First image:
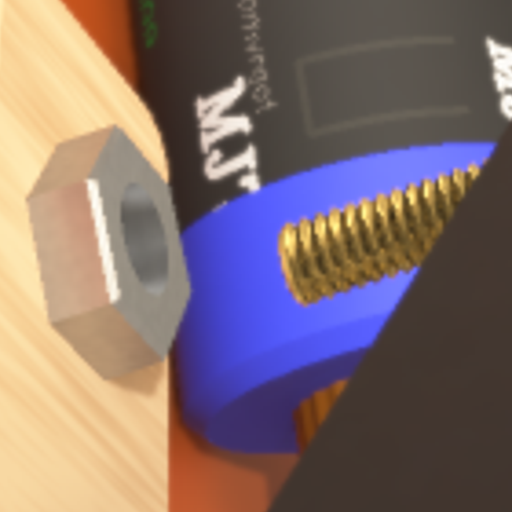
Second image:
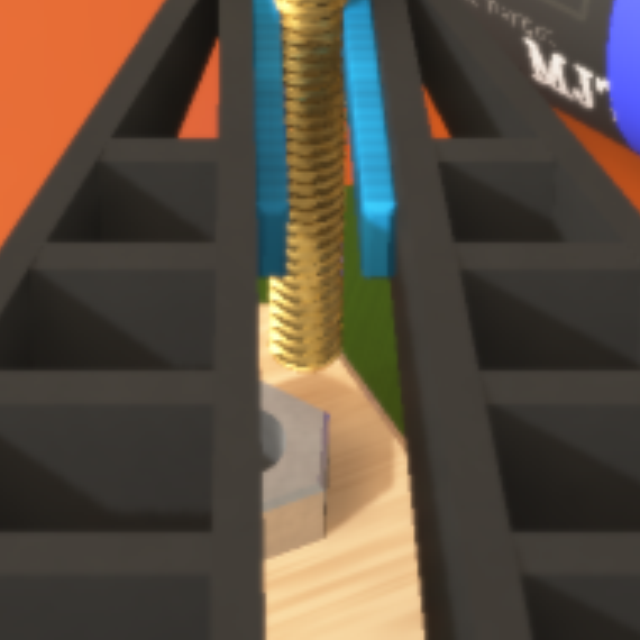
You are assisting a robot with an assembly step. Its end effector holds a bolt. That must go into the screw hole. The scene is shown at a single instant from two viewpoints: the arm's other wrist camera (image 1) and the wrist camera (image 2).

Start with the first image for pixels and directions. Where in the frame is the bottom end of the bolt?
[293, 265]

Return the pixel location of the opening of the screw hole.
[145, 238]

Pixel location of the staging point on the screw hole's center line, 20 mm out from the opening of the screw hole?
[461, 133]

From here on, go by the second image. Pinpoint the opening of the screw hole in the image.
[238, 439]

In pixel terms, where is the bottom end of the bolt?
[305, 348]

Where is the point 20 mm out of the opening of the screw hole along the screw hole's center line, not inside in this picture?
[239, 179]

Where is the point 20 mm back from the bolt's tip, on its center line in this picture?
[309, 79]

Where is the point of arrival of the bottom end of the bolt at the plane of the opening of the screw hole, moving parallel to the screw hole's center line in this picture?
[303, 446]

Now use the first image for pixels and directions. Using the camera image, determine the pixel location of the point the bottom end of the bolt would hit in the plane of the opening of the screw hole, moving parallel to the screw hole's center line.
[172, 305]

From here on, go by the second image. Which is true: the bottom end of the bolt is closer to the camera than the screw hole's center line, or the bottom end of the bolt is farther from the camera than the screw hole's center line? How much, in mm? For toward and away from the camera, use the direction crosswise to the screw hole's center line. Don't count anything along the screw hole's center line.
Closer, 0.5 mm

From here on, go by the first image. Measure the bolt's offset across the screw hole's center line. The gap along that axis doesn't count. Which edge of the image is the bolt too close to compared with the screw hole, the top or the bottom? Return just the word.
bottom
